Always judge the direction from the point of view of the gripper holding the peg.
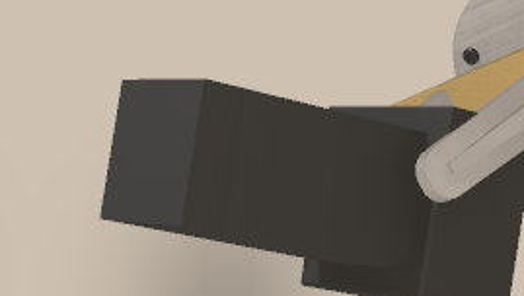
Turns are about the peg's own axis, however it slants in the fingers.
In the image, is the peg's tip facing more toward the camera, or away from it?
toward
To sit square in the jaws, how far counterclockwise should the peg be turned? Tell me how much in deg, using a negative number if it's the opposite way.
-17
